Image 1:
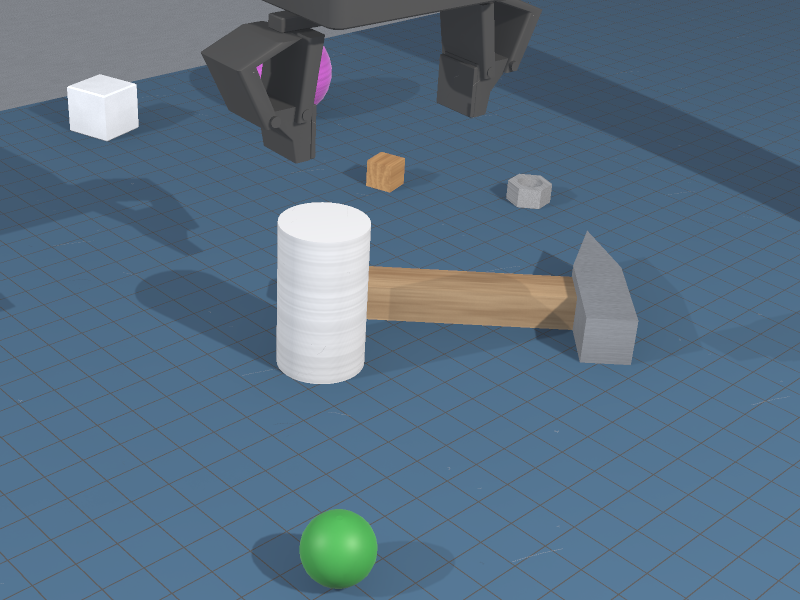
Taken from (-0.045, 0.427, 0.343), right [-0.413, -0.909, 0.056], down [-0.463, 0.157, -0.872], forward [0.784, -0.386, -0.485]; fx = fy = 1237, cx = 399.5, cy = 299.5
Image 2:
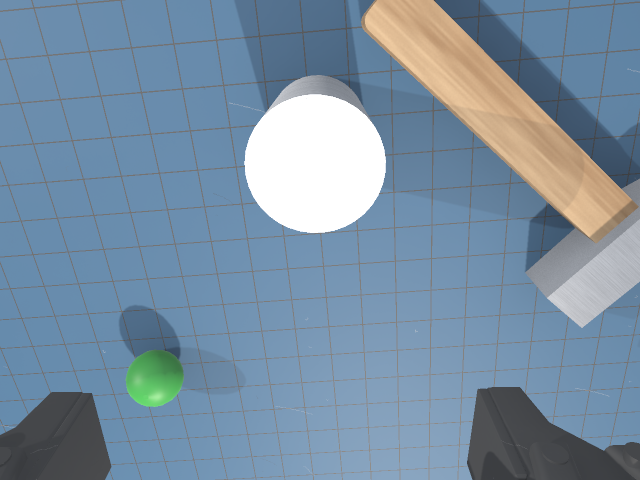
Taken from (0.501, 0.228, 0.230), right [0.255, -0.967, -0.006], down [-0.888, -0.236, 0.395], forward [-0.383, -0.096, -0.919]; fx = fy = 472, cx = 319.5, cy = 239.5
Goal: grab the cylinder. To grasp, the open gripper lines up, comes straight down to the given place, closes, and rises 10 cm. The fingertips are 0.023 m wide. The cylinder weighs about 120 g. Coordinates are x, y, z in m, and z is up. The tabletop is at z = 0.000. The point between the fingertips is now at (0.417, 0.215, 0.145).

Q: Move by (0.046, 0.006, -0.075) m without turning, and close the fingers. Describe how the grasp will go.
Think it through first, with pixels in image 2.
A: Open fingertips: (187, 162) and (440, 158)
Their height above the table: 0.070 m
Way in: clear.
The fingers overlap it by 0.010 m from their tips.
Width at the pads: 0.045 m
Once gripped, the pads press on it head-on.
Weight: about 120 g
Center of mass: (316, 142), 0.000 m horizontally from the middle of where it's gripped
The pads can hold that.
Answer: It's held firmly, and lifts cleanly.

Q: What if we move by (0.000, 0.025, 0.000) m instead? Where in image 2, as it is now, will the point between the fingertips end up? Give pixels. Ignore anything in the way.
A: (180, 406)

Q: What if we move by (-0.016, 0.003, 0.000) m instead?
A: (259, 474)

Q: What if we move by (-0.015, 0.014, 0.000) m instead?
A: (215, 462)
